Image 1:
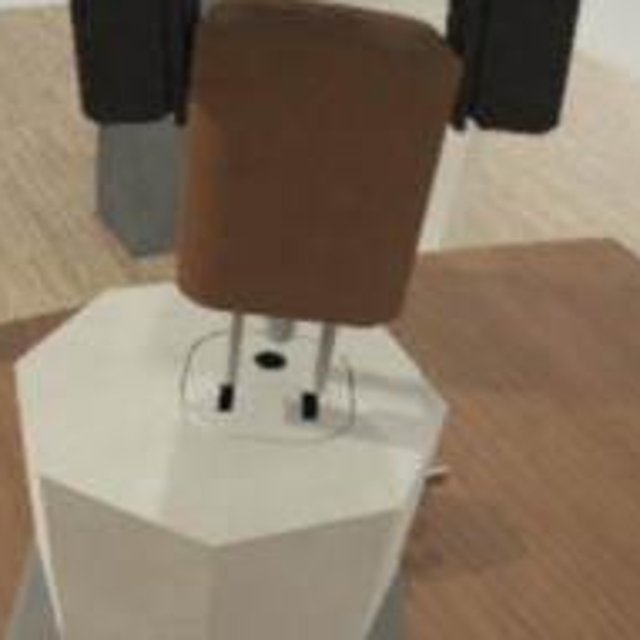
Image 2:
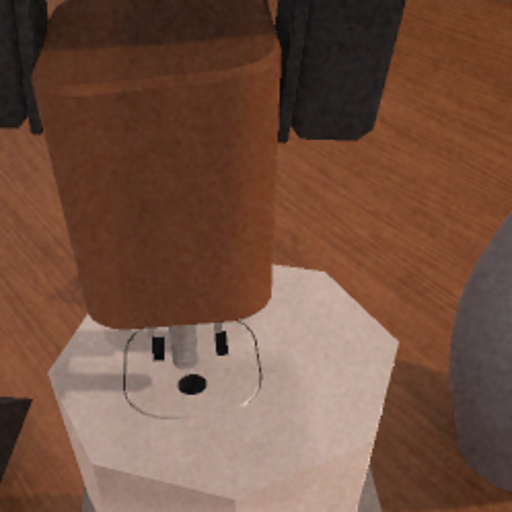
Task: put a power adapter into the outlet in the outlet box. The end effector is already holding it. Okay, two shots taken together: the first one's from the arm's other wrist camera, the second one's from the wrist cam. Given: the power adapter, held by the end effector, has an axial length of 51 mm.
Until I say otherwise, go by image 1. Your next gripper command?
Move the power adapter 0.8 mm left and 0.6 mm farther from the camera. Then guide it straight in.

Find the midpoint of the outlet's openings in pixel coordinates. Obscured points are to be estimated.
[269, 381]

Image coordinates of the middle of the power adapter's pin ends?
[277, 357]

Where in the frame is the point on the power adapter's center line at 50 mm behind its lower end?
[329, 28]

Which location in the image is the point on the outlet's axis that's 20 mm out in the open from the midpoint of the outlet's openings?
[285, 268]

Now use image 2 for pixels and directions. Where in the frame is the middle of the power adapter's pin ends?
[185, 341]

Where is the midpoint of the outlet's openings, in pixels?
[191, 363]

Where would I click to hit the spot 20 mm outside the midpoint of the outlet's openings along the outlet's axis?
[183, 275]

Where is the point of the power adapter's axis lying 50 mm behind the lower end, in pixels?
[155, 35]

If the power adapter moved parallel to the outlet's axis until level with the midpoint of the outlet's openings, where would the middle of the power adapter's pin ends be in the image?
[187, 361]

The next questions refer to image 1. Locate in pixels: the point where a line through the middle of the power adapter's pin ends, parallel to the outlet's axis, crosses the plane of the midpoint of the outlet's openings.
[273, 384]
